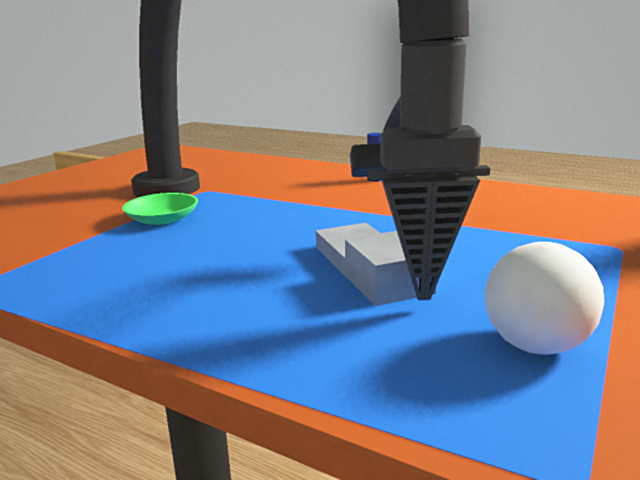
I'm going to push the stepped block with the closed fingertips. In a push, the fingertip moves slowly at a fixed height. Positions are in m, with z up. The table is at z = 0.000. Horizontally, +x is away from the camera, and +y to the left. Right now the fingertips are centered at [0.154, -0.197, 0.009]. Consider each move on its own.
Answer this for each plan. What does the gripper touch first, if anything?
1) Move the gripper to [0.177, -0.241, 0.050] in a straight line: Nothing
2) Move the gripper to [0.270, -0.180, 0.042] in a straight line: The stepped block
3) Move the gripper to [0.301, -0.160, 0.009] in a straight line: The stepped block
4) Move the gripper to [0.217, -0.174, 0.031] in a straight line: The stepped block
